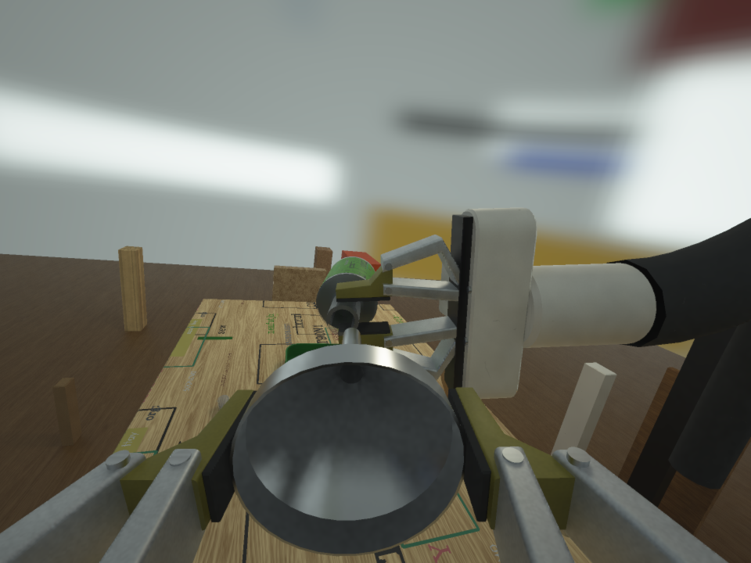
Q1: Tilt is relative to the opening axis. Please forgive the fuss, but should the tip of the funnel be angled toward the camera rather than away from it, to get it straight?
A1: Yes

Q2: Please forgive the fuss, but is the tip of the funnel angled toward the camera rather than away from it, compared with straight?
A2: No

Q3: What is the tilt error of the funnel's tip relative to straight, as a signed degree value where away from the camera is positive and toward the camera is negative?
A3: +2°

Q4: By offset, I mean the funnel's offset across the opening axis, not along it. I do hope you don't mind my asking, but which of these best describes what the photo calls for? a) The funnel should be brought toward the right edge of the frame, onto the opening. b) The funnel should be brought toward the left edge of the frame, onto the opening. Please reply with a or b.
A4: b

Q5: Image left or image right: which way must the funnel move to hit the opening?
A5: Image left

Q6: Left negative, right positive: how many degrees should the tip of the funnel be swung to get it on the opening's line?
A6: 3°

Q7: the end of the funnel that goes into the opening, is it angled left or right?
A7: left

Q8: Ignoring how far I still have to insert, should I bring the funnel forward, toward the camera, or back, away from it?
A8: I should bring it back.
